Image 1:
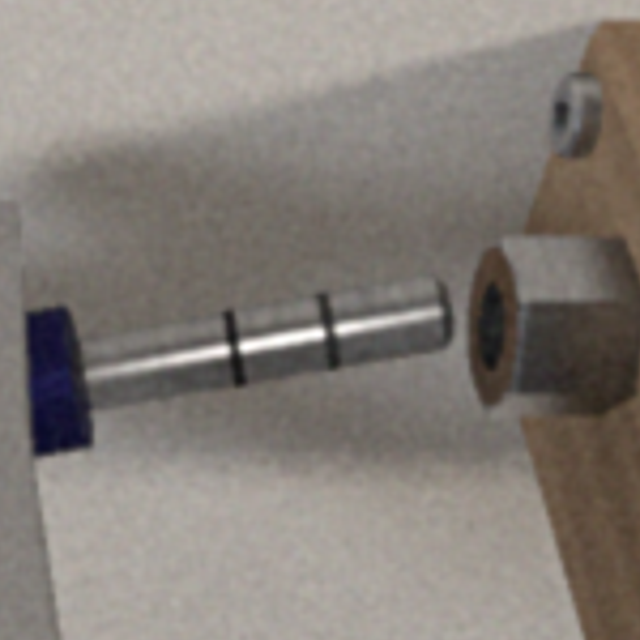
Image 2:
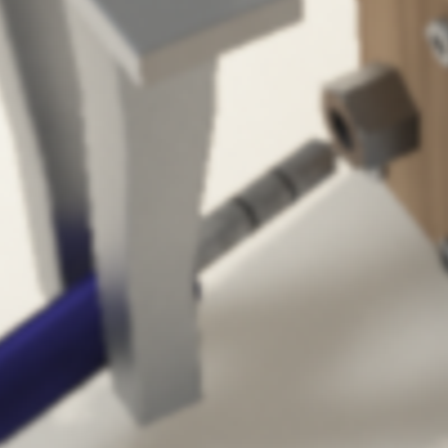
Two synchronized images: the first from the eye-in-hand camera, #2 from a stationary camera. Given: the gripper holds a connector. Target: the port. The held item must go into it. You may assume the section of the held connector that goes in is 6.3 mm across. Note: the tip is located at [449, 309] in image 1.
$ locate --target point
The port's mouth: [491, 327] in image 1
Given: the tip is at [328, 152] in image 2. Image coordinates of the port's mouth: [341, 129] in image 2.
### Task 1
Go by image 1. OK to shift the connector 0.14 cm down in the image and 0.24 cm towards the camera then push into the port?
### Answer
Not yet. Tilt the connector's rear end 11° up in the image and 11° towards the camera, pivoting on its tip. Then make that move, and guide it straight in.
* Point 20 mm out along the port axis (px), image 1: [235, 326]
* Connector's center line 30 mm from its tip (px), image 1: [78, 376]
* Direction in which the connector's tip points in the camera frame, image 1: [0.96, -0.17, -0.21]
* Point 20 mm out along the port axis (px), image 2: [215, 183]
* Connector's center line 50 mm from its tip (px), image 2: [62, 346]
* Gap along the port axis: 0.26 cm
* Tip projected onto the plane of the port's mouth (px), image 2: [344, 145]
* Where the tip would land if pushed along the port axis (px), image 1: [482, 309]
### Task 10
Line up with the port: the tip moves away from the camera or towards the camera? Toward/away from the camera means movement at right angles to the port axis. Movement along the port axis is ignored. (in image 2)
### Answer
Towards
